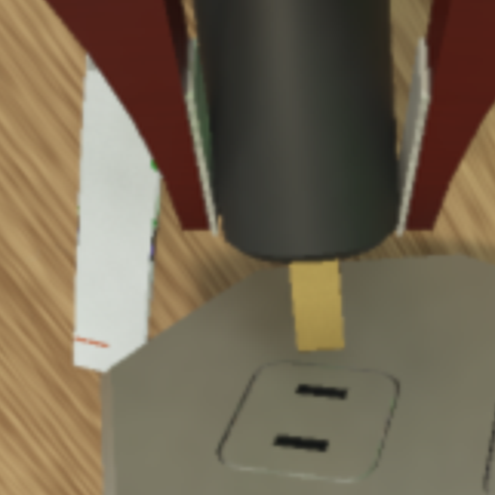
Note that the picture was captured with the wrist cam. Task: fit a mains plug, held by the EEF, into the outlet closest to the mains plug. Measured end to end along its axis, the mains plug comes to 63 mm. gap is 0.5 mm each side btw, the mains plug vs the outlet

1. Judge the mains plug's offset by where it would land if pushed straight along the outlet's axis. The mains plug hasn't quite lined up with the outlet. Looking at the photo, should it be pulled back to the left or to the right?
It should be pulled back to the left.
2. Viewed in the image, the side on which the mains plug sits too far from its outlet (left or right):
Right
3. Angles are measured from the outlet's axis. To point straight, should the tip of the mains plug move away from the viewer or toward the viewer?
away
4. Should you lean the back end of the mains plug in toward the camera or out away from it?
toward
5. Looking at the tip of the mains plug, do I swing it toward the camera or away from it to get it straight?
Away
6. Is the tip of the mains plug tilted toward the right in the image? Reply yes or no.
yes
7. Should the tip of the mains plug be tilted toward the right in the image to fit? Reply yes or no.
no
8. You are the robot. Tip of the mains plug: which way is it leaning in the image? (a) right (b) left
a
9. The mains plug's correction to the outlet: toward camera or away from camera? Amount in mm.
Toward camera, 10 mm.
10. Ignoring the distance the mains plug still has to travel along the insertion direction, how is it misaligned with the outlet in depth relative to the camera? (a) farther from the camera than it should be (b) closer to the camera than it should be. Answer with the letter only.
a
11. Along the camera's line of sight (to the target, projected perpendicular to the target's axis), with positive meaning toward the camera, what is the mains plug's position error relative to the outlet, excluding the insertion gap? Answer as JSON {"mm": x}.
{"mm": -10}
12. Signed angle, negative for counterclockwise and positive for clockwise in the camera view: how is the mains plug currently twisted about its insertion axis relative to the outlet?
-13.3°
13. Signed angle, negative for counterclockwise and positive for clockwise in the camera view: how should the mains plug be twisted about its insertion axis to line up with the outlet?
13.3°
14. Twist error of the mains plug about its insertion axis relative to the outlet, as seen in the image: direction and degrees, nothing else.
counterclockwise 13.3°
